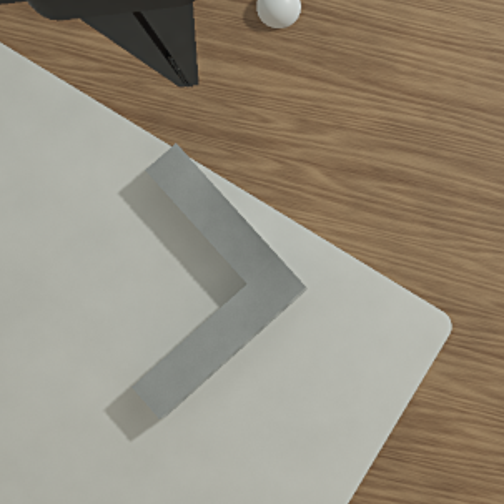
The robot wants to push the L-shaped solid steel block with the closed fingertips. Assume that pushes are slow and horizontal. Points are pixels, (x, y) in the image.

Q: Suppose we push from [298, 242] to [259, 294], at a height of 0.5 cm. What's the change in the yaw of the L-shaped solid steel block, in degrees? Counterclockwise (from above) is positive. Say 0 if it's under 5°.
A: -19
